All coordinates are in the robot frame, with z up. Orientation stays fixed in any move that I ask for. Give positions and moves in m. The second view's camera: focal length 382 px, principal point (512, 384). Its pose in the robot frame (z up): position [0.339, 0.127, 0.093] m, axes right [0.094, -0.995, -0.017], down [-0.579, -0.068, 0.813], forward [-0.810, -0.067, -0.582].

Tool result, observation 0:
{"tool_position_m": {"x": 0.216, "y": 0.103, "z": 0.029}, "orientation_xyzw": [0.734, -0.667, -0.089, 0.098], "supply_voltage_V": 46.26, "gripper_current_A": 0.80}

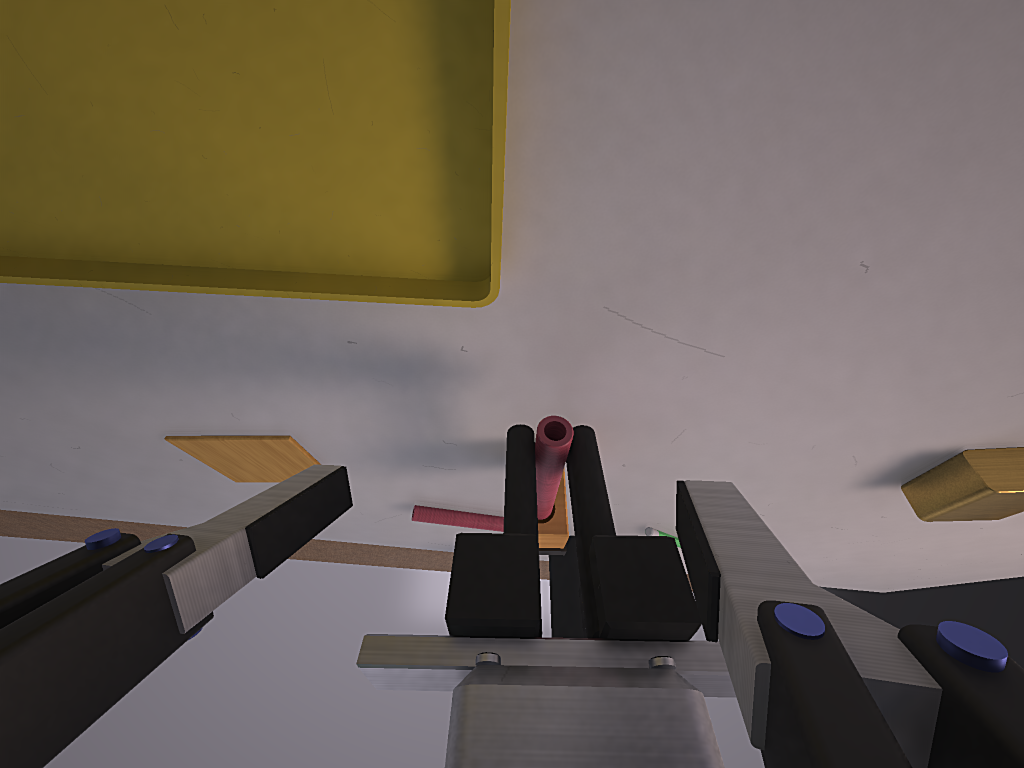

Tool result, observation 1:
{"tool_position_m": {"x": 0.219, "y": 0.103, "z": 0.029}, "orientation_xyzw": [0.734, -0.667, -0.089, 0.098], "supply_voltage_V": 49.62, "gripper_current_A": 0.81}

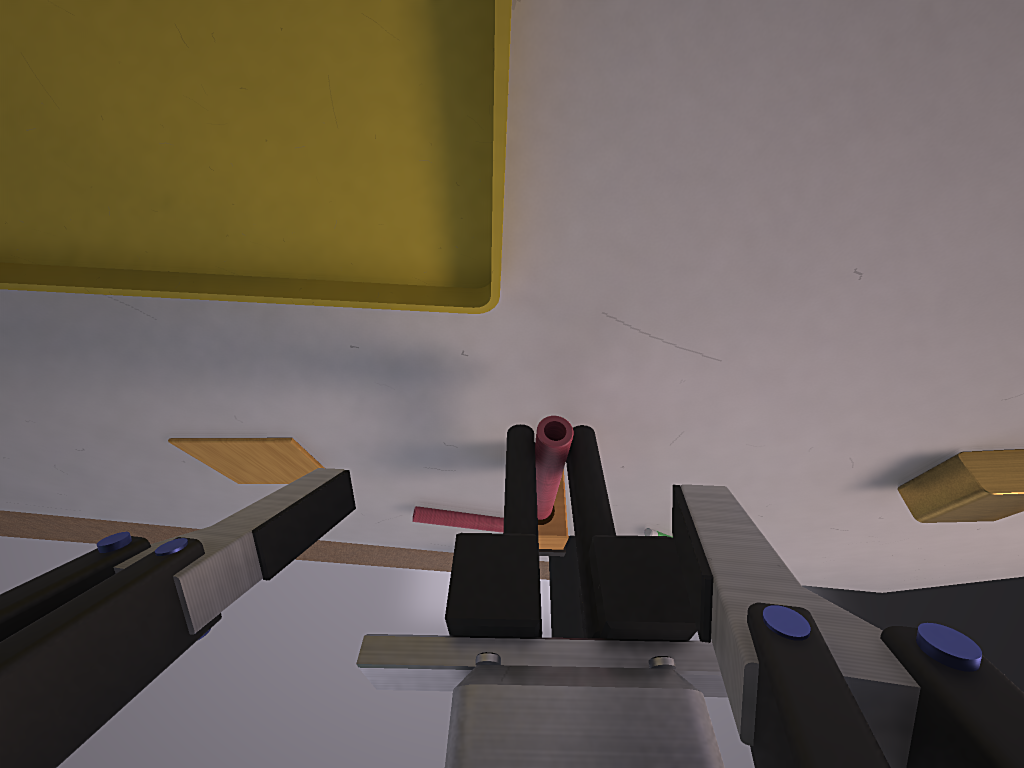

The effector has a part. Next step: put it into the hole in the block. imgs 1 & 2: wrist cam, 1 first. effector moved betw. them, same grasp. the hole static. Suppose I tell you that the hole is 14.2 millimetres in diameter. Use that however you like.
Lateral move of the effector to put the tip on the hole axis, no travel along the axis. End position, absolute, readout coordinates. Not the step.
{"x": 0.219, "y": 0.103, "z": 0.029}

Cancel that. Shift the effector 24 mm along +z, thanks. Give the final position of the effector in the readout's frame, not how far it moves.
{"x": 0.219, "y": 0.103, "z": 0.053}
